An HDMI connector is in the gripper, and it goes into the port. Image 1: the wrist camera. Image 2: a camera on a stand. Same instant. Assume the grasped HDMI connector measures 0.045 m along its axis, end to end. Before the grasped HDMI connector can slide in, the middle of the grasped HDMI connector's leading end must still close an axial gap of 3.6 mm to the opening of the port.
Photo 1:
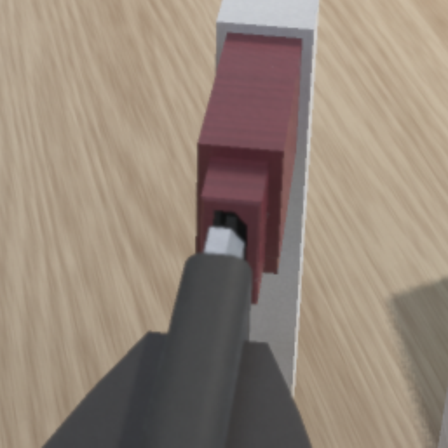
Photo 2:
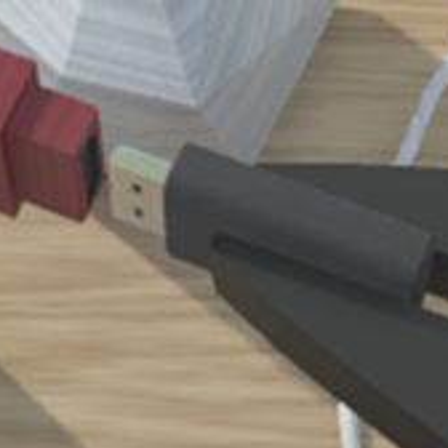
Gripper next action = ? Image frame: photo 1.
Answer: It's lined up and straight, so push it straight in.
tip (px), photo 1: (226, 269)
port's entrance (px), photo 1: (229, 253)
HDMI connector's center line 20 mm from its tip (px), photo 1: (205, 373)
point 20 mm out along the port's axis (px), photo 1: (209, 353)
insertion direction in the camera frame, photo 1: [0.10, -0.47, 0.88]
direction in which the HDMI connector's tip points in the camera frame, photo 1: [0.10, -0.47, 0.88]
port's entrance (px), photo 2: (91, 167)
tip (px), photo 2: (115, 176)
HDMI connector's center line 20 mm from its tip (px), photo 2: (249, 227)
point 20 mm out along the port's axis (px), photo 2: (225, 218)
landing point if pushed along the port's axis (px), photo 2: (91, 167)
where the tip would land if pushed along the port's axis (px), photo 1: (229, 253)
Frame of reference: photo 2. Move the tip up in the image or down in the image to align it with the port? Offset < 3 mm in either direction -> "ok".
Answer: ok
